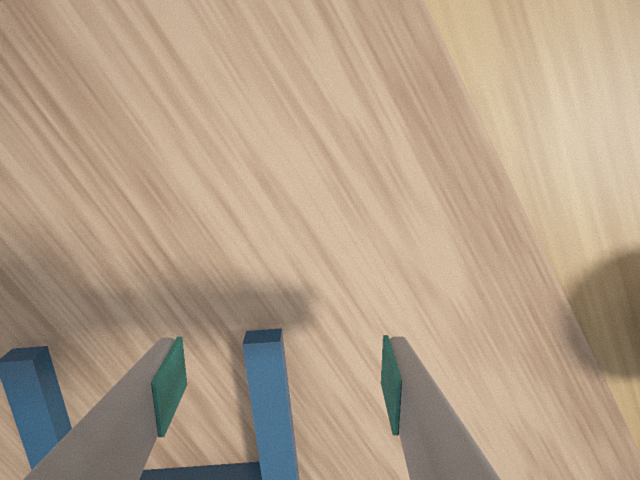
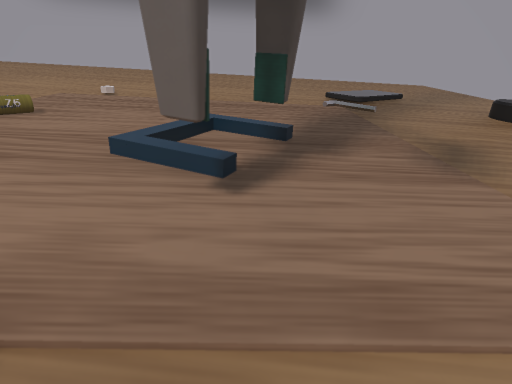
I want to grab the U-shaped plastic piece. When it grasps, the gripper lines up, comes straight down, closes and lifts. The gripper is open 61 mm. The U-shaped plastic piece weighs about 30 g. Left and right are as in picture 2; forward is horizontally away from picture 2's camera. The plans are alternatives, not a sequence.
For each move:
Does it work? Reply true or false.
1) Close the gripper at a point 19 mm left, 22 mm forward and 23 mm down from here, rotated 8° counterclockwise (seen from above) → false
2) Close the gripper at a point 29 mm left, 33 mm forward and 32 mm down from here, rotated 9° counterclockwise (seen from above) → true
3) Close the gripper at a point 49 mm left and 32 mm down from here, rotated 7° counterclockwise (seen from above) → false
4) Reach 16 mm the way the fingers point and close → false
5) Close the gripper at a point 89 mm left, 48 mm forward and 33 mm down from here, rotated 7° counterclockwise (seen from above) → false
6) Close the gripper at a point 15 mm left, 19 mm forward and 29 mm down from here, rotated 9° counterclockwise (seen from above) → true
